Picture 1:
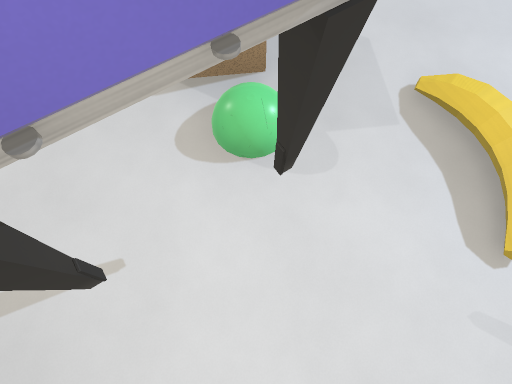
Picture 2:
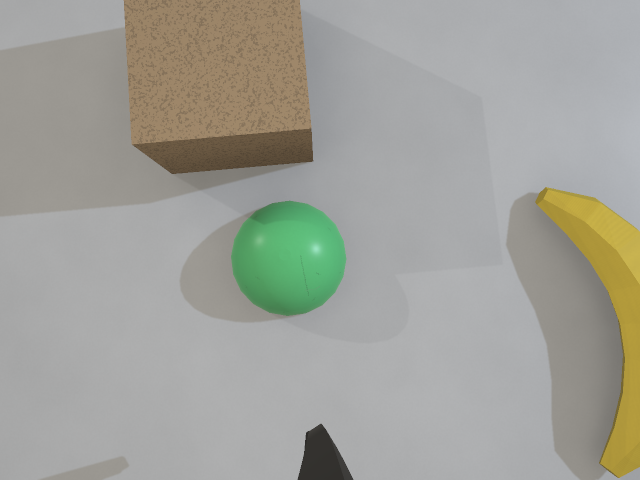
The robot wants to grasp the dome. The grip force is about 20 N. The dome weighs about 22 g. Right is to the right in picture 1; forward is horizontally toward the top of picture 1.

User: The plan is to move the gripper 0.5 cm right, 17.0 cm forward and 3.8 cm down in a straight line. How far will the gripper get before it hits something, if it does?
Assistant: About 14.6 cm
